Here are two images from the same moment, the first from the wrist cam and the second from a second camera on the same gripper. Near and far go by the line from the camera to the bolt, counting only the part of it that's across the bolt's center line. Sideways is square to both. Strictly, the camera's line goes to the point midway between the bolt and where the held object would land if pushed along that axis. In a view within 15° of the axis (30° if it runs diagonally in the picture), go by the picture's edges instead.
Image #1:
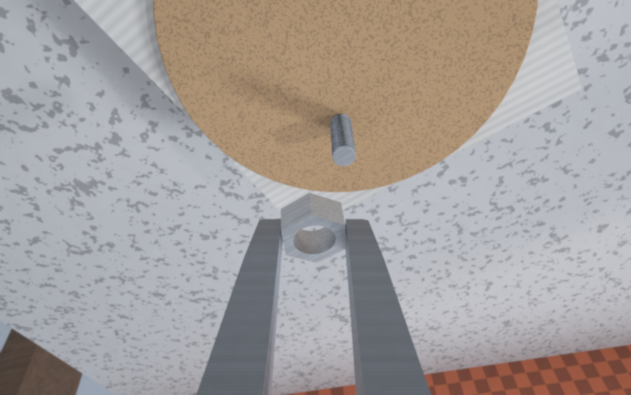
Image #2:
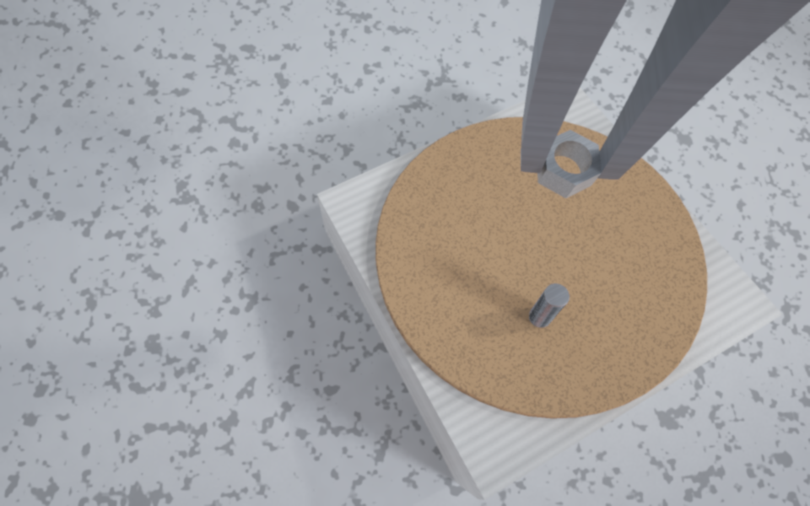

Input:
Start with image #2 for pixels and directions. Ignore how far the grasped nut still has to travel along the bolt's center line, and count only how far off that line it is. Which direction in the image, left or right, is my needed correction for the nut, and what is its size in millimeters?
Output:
Right, 15.7 mm

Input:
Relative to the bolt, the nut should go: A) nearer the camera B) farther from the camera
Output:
A

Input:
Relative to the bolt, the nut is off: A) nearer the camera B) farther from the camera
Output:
B

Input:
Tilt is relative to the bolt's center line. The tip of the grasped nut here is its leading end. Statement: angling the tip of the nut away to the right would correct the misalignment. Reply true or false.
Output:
true
